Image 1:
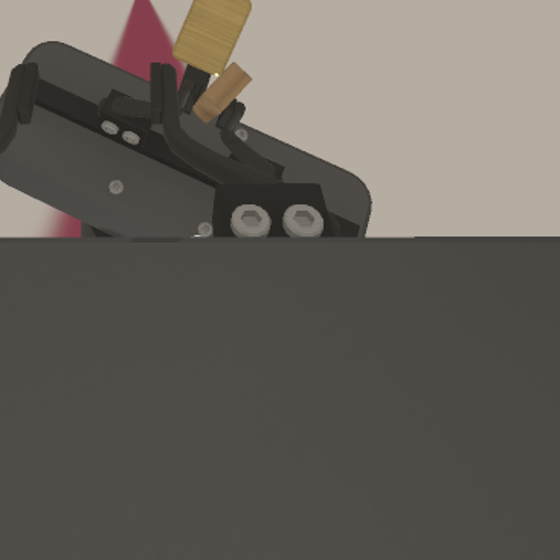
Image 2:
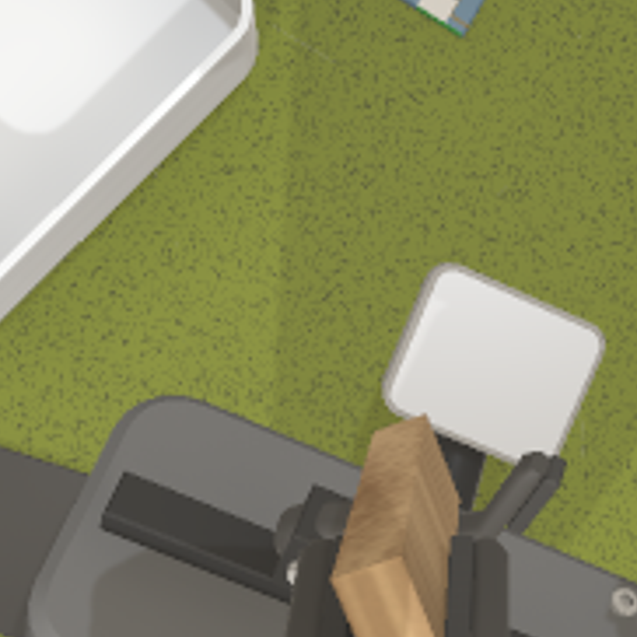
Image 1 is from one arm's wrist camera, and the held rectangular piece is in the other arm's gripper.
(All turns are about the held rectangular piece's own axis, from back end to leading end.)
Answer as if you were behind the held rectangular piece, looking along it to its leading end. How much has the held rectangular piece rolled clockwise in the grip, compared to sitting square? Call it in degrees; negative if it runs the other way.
-19

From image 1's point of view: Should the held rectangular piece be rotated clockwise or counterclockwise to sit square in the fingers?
Counterclockwise

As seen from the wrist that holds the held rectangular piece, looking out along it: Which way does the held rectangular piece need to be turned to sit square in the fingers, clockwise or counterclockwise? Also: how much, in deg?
19° clockwise
